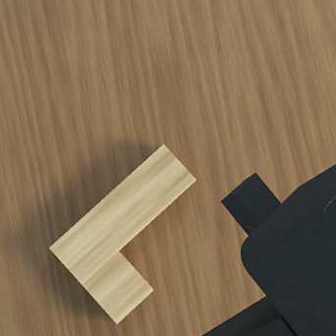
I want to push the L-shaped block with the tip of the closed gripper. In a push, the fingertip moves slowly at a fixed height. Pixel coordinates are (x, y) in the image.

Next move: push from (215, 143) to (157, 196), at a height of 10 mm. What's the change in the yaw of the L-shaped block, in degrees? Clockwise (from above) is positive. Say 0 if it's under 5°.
0
